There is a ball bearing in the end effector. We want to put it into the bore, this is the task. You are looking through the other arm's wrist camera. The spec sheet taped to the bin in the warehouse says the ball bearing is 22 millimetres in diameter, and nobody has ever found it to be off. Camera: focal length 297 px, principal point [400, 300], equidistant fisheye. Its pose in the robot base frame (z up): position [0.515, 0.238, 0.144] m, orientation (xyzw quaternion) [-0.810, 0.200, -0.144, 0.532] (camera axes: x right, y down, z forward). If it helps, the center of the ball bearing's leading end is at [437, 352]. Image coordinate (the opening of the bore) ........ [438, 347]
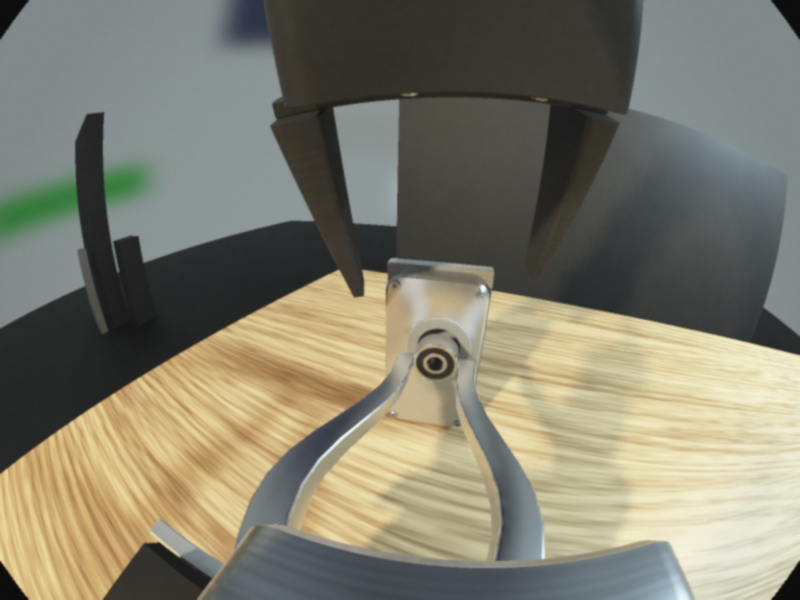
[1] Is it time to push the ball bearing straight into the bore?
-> Yes. It's lined up and straight, so guide it straight in.

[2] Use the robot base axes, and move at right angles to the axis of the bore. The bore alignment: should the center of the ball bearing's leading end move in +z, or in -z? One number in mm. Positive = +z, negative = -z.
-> 0

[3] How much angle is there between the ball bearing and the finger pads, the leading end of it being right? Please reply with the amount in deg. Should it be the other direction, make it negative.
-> 0

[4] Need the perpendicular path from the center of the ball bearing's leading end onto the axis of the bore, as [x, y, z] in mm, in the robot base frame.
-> [0.0, 0.0, 0.0]

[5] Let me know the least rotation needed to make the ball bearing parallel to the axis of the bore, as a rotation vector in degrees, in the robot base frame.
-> [0, 0, 0]

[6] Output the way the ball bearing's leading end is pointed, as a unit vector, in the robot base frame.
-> [0.66, 0.75, 0.00]
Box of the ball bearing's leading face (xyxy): [416, 333, 459, 370]
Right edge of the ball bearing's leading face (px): [458, 356]
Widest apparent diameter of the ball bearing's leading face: 43 px
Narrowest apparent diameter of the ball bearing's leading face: 36 px
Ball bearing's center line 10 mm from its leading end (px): [435, 363]
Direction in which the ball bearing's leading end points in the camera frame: [0.22, -0.38, 0.90]
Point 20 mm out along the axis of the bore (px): [433, 370]
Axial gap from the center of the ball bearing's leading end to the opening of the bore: 5 mm
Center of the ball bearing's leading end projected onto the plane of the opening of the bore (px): [438, 347]
